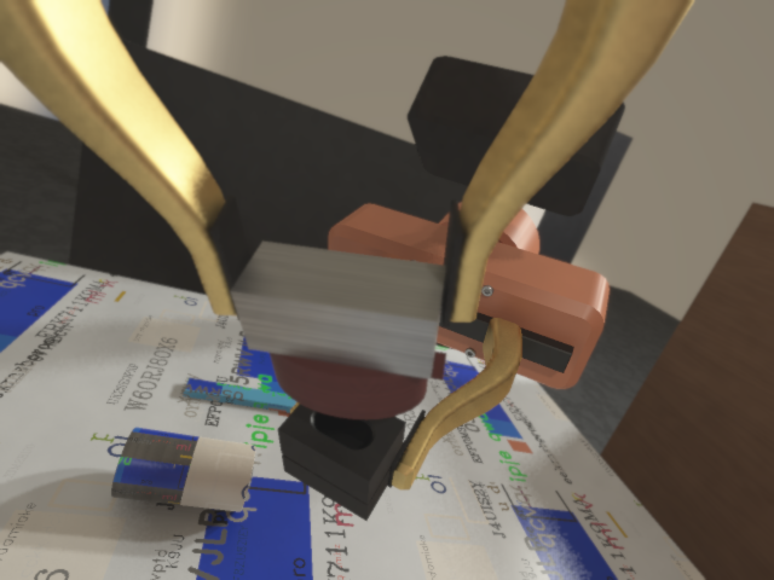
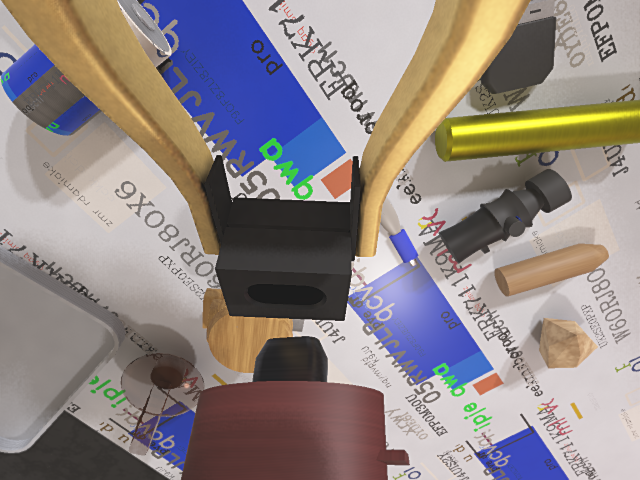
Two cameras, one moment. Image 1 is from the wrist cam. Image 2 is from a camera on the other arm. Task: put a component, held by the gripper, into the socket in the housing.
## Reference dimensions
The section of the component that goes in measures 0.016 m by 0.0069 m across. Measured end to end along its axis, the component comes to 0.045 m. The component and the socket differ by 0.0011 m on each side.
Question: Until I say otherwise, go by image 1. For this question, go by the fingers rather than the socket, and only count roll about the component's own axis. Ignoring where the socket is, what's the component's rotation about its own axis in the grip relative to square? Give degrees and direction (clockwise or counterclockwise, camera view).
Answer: 9.5° clockwise
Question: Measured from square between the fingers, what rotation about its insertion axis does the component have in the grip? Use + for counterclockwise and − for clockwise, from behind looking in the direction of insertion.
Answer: -9.5°
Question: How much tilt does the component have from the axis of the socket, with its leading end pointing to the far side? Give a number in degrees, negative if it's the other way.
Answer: 4.1
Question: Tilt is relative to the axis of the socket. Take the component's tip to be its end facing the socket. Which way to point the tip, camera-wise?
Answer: Toward the camera.
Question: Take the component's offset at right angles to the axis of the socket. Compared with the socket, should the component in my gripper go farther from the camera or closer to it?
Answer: It should go farther from the camera.
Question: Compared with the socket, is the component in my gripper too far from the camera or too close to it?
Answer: It's too close to the camera.
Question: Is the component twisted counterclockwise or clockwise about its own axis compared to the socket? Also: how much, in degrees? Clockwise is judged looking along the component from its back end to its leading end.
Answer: counterclockwise, 17.9°
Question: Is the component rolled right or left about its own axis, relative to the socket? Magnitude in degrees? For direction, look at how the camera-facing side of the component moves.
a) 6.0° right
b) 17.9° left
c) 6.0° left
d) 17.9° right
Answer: d
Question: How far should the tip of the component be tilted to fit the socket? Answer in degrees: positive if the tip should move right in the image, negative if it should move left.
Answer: -3.2°
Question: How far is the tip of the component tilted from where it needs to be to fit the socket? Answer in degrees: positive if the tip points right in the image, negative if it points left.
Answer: +3.2°
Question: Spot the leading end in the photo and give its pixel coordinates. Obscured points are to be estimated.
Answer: [352, 403]
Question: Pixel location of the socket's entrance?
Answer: [342, 425]
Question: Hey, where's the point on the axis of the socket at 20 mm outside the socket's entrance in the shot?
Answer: [342, 380]
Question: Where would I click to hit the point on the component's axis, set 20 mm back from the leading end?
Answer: [348, 357]
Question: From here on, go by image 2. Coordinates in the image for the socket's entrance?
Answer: [285, 297]
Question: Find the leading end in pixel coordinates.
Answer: [292, 341]
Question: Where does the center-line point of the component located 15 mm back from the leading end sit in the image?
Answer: [286, 415]
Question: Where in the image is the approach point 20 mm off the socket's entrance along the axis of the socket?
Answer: [276, 380]
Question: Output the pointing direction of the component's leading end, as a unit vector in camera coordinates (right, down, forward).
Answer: [0.05, -0.81, 0.58]
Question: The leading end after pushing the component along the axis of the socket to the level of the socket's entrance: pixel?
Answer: [296, 296]
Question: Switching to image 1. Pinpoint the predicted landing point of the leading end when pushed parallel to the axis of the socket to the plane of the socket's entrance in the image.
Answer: [351, 428]
